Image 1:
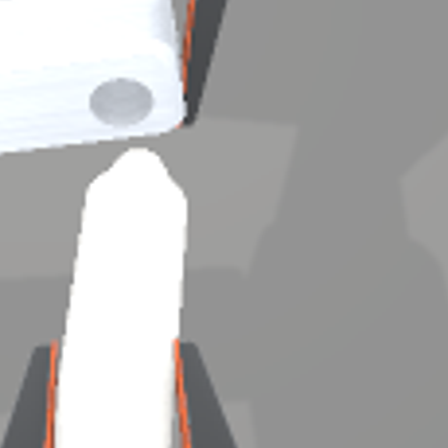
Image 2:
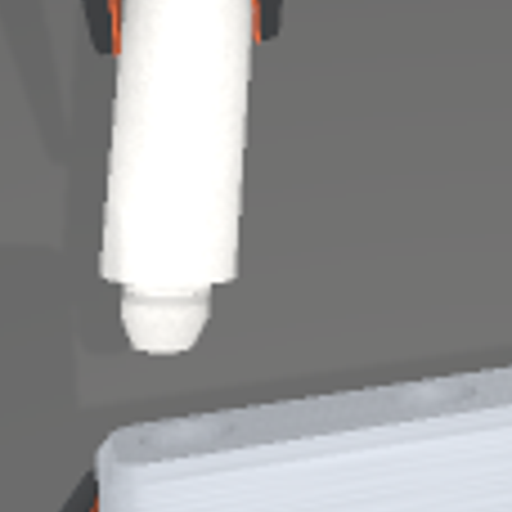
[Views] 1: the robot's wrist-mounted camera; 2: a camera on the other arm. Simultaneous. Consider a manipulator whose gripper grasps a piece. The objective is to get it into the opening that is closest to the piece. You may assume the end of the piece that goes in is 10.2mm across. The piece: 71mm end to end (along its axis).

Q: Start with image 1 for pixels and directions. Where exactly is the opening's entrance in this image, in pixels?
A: [121, 102]
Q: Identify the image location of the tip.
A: [140, 164]
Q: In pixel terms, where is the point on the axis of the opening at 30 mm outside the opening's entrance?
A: [127, 257]
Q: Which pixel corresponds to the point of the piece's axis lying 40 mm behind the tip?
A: [114, 399]
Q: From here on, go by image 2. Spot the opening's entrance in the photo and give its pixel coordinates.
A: [188, 433]
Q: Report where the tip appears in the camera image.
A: [162, 346]
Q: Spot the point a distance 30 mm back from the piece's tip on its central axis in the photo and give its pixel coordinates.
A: [183, 82]
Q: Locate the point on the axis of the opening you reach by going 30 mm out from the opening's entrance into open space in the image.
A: [175, 158]
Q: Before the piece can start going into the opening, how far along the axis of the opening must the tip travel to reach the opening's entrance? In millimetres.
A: 9 mm
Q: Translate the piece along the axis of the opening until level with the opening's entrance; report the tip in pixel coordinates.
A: [166, 425]
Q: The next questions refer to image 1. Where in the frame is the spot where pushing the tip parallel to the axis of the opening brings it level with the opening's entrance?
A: [138, 123]
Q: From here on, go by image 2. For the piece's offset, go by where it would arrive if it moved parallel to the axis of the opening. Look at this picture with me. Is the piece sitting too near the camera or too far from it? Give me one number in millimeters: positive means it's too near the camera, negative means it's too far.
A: -5 mm
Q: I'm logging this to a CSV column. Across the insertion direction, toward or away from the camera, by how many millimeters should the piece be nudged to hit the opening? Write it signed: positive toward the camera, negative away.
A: 5
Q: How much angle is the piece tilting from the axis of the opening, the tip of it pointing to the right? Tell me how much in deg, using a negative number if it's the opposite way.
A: -7
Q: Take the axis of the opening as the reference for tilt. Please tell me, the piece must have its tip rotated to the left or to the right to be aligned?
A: To the right.
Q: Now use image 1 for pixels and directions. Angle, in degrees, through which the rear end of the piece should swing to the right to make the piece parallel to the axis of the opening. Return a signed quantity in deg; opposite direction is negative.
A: 7
